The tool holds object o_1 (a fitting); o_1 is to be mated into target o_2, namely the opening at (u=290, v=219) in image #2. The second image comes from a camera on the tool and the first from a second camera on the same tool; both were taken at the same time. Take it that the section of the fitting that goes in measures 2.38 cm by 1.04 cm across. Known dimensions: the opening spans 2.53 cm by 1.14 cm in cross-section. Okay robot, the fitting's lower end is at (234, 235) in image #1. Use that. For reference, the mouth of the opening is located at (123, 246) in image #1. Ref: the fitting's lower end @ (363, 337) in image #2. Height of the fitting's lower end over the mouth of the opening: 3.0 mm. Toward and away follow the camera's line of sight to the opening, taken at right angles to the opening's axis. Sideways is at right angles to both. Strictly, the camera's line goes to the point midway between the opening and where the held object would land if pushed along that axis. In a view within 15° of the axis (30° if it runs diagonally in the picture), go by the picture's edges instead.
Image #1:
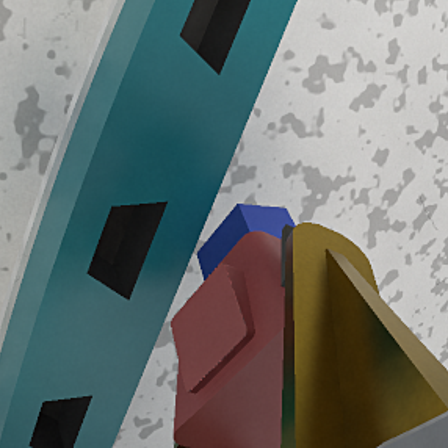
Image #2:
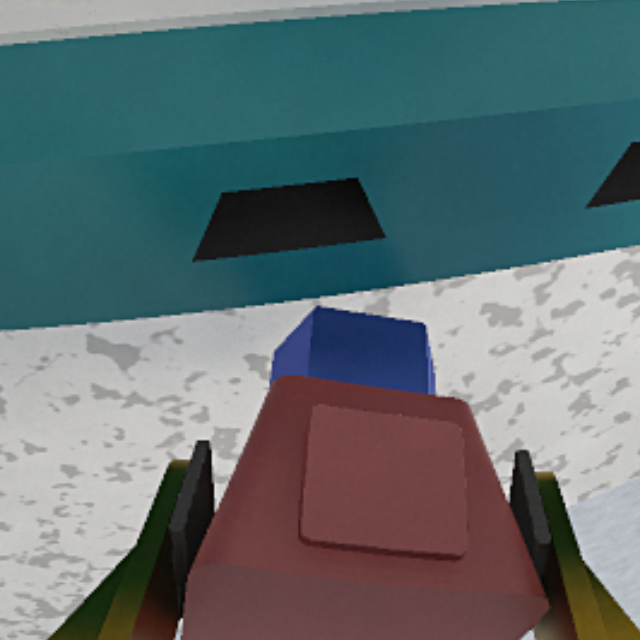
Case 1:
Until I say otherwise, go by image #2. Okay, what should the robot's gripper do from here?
Tilt the fitting's tail end 14° right and 7° farther from the camera, pivoting on its leading end. Roll it 9° counterclockwise, as seen from its tail end. Move the fitting 5.1 mm left and 23.9 mm closer to the camera. Then push it straight in.
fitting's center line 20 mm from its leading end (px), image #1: (259, 298)
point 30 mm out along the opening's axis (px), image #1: (166, 325)
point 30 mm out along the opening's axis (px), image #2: (342, 425)
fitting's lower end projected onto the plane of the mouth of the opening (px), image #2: (358, 320)
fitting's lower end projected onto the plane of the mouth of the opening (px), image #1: (229, 230)
